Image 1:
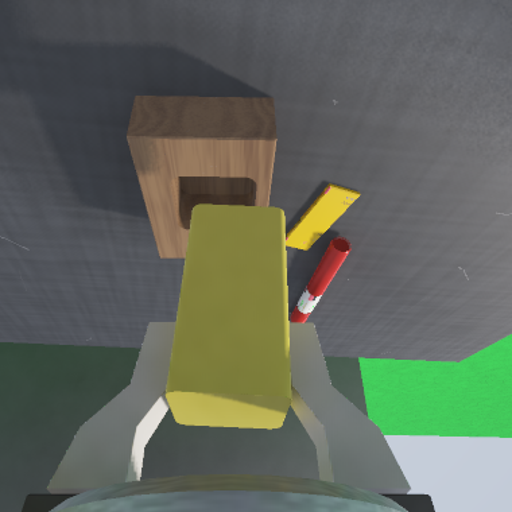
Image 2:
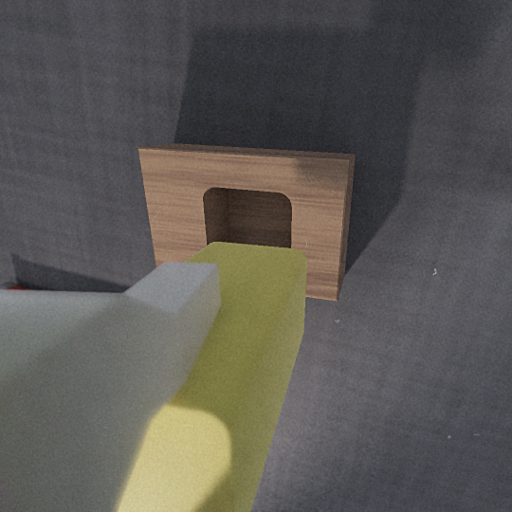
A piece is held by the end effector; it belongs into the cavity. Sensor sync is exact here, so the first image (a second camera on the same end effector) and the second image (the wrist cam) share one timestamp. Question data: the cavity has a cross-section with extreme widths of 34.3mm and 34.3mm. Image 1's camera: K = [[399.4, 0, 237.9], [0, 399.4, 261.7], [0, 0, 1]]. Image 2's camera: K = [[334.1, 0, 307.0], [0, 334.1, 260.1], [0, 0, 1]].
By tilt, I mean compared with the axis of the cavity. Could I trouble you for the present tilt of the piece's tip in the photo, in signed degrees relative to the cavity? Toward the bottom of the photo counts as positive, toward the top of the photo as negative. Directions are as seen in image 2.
+2°

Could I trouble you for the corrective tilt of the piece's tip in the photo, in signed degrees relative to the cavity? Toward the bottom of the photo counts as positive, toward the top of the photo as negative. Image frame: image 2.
-2°

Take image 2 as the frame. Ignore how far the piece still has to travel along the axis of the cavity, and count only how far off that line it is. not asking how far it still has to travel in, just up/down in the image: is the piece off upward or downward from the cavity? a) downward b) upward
a

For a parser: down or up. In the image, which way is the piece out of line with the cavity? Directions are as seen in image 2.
down

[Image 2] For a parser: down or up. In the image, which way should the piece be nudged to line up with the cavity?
up

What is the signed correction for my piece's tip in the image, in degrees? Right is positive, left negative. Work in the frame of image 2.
4°

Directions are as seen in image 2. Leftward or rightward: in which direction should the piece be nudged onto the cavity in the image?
Leftward
